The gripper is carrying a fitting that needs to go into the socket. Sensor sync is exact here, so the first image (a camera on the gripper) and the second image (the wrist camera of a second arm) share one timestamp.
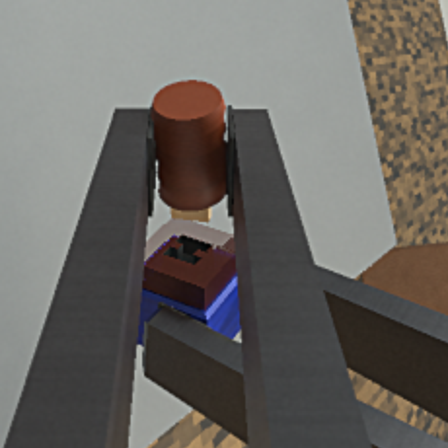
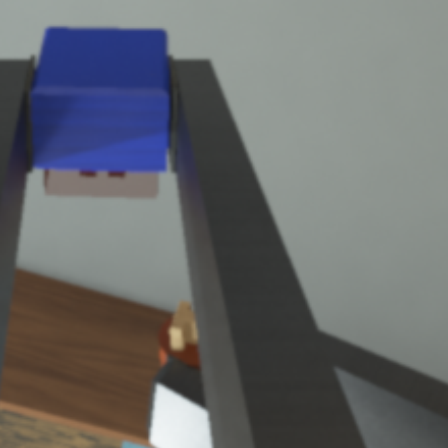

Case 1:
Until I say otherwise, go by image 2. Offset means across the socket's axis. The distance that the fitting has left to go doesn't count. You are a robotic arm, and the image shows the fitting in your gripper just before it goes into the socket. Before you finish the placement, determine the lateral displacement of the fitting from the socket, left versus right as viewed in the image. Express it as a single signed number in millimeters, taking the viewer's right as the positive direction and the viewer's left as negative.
+18 mm

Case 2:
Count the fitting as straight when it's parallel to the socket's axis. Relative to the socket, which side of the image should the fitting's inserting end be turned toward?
Right

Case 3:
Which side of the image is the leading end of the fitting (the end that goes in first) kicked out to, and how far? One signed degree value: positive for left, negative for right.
6°

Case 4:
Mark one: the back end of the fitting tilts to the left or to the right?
right

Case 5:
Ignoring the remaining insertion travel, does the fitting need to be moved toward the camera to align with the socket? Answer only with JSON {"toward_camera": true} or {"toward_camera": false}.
{"toward_camera": false}

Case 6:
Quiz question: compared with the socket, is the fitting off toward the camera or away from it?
Toward it
